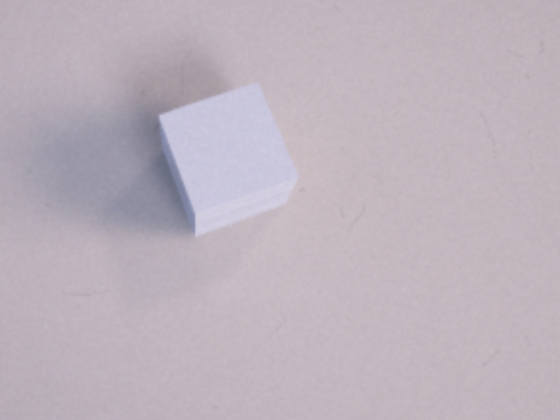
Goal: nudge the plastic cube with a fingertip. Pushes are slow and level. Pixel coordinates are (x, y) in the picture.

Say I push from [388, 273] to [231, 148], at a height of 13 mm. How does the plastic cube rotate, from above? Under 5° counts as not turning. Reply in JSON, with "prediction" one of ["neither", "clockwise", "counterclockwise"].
{"prediction": "counterclockwise"}
